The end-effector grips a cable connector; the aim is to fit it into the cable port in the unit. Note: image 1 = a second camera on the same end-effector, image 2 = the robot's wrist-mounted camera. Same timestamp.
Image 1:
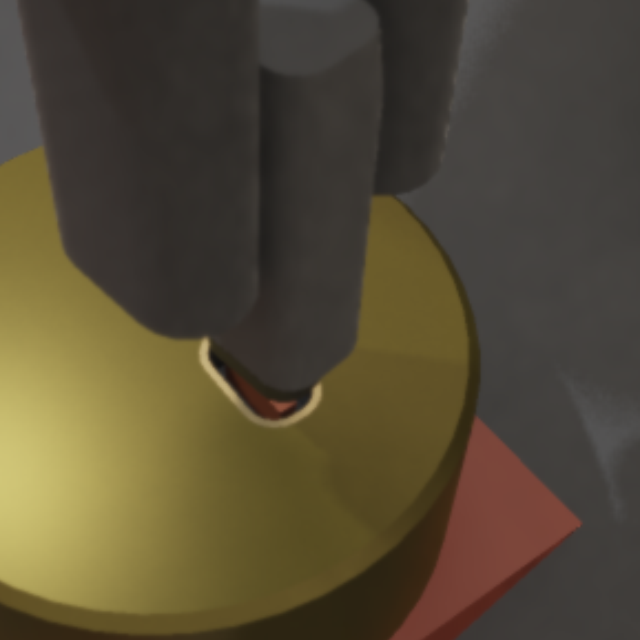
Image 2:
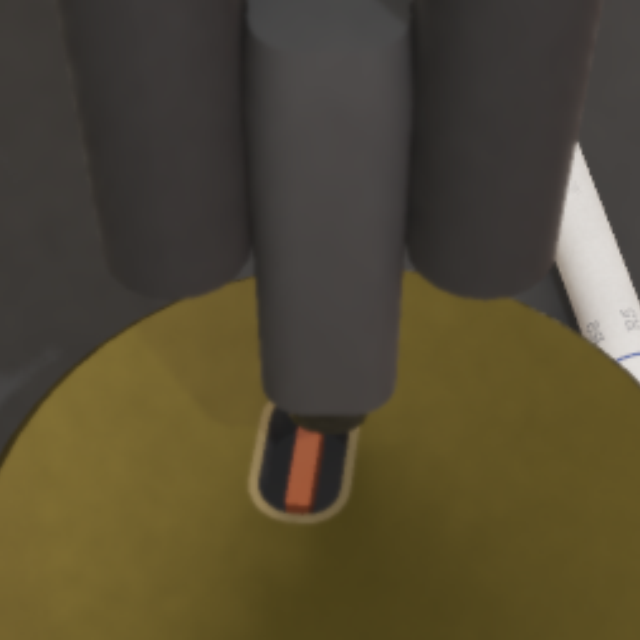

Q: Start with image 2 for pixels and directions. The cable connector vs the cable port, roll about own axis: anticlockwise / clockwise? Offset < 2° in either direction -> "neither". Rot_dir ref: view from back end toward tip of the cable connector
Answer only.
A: anticlockwise

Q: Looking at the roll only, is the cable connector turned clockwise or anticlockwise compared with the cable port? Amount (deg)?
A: anticlockwise, 7°

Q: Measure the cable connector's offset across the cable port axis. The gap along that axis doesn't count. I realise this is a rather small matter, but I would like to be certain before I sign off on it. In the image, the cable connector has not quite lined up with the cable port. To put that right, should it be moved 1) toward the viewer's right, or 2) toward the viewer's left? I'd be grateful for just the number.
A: 2

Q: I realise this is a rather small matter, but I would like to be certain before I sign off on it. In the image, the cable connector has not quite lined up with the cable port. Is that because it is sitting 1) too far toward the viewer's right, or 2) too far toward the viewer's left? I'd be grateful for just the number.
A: 1

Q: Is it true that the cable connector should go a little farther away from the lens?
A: No

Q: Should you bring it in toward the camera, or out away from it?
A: In toward the camera
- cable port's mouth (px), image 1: x=259, y=371
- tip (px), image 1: x=264, y=356
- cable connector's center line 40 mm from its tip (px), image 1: x=266, y=59
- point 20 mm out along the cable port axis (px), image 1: x=260, y=254
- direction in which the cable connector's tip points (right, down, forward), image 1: [0.00, 0.59, 0.81]
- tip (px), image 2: x=328, y=375
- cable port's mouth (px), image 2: x=304, y=452
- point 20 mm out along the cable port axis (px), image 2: x=301, y=320
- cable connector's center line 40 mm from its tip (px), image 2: x=328, y=34
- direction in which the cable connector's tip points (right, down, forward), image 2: [0.00, 0.59, 0.81]
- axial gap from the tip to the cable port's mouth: 8 mm
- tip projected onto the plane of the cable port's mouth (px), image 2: x=328, y=426
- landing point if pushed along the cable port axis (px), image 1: x=263, y=399
